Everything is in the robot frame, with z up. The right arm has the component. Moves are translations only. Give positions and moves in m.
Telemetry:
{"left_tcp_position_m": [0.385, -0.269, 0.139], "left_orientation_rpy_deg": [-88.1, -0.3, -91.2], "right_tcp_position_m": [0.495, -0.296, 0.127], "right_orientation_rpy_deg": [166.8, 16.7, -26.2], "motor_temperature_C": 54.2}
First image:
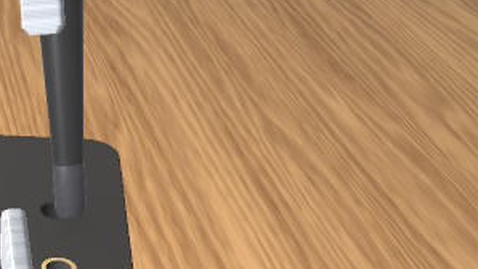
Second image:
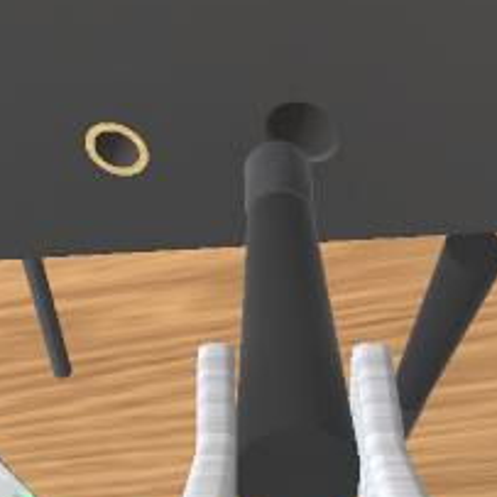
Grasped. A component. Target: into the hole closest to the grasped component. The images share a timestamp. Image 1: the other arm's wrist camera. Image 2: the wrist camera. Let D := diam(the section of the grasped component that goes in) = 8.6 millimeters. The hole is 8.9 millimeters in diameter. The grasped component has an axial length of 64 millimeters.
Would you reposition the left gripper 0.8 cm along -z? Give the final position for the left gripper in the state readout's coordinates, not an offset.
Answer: [0.385, -0.269, 0.131]

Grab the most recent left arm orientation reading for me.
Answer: [-88.1, -0.3, -91.2]

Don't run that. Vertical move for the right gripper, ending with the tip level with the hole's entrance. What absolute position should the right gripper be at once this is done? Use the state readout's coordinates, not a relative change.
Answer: [0.495, -0.296, 0.126]
